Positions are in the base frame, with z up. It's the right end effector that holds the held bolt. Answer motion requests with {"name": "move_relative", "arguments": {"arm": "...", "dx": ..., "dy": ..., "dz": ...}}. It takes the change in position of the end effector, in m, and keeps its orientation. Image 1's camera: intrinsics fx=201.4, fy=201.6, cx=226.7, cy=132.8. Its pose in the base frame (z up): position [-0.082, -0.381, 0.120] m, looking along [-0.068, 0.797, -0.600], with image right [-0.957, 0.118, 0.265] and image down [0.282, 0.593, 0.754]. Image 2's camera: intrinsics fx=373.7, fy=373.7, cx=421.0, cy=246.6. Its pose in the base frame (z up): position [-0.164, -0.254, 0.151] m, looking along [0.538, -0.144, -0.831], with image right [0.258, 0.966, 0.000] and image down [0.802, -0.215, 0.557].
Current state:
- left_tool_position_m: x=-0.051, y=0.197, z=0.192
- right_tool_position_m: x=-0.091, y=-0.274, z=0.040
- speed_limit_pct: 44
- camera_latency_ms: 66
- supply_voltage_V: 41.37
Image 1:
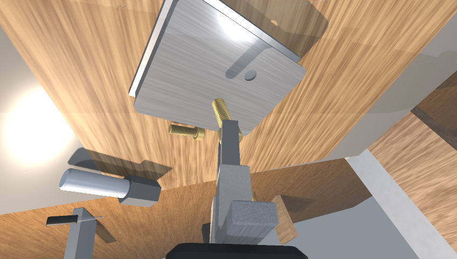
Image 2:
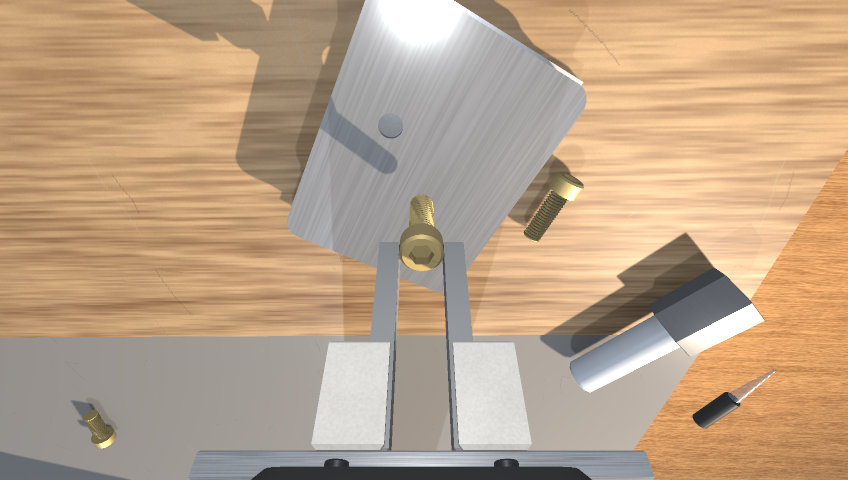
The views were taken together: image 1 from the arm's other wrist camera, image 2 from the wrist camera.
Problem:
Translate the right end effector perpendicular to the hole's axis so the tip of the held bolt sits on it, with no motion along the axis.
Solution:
{"name": "move_relative", "arguments": {"arm": "right", "dx": -0.031, "dy": -0.005, "dz": 0.000}}
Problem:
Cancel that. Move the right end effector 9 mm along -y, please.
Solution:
{"name": "move_relative", "arguments": {"arm": "right", "dx": 0.000, "dy": -0.009, "dz": 0.000}}
